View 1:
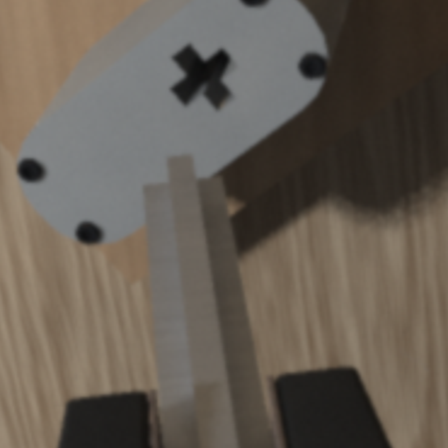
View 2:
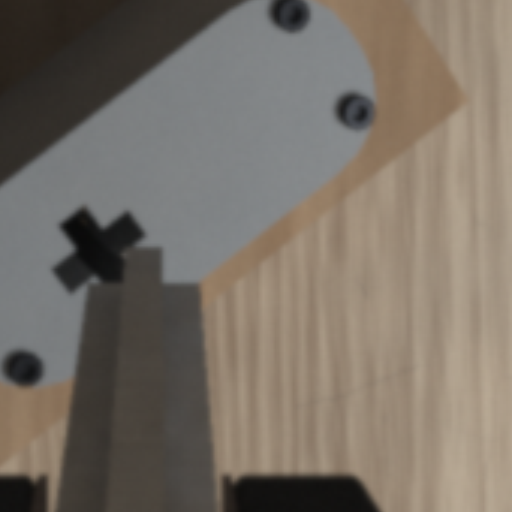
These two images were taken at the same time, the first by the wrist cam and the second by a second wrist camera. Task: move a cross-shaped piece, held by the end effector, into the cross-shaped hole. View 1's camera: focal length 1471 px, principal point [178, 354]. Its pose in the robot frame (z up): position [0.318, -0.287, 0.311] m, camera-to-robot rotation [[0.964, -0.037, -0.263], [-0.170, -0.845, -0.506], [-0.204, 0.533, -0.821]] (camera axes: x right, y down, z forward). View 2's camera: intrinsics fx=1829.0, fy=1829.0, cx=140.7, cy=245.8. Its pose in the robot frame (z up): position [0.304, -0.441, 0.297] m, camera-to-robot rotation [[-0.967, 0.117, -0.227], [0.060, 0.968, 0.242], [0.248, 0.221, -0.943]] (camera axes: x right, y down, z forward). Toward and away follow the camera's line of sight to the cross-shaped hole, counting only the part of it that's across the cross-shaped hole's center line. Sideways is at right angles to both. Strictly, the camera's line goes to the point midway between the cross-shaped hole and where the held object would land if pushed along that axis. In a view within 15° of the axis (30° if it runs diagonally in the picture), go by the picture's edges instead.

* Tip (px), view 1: [183, 190]
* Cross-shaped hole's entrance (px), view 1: [203, 77]
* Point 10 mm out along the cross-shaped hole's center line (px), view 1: [193, 99]
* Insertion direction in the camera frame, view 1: [0.20, -0.53, 0.82]
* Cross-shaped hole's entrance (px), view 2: [99, 252]
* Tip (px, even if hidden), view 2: [144, 299]
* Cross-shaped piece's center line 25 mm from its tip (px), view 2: [141, 367]
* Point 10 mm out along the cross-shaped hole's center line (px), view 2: [116, 269]
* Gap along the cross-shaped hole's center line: 38.8 mm
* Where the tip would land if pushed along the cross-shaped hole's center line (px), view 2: [71, 227]
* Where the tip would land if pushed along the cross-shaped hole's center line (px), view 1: [226, 96]
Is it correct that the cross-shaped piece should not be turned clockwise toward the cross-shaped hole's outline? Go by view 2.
Yes
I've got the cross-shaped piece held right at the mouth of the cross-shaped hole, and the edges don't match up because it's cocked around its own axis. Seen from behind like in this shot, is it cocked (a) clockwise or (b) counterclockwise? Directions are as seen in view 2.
a
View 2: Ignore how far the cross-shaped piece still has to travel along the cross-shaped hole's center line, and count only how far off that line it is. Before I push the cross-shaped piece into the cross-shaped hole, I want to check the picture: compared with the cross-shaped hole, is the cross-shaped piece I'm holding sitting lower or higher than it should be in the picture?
higher
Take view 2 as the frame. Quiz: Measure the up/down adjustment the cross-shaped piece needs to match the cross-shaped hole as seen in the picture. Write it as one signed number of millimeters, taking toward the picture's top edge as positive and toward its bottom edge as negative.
-3.7 mm
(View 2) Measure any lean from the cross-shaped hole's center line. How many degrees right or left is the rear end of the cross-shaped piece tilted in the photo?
15° left.
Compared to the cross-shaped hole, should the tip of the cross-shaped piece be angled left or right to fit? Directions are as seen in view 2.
Left.
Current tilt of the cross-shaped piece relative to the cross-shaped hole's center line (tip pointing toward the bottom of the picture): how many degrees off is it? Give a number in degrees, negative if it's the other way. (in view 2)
-1
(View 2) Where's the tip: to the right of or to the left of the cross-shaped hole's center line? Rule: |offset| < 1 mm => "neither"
Left
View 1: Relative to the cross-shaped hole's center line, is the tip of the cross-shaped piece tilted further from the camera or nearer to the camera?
Further
